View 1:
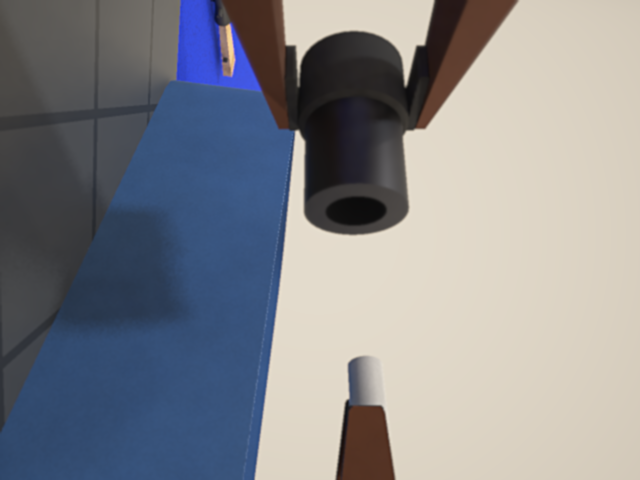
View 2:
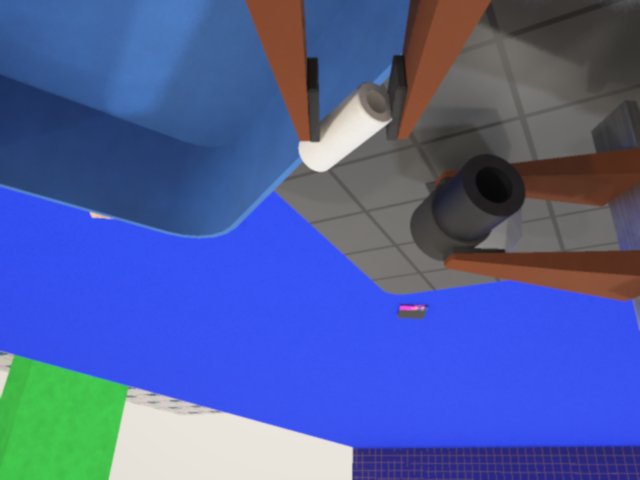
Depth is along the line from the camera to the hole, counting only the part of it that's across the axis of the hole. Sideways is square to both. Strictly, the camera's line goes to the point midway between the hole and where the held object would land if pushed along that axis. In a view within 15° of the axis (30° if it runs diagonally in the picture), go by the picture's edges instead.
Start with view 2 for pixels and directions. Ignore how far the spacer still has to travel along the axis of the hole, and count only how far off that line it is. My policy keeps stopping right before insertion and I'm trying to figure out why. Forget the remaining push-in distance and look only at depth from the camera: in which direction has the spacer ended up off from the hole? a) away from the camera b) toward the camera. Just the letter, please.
b
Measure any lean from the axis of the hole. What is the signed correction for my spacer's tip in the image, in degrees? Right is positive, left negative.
15°
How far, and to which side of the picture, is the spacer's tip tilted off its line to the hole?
15° to the left
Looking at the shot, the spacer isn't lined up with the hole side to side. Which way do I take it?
Right
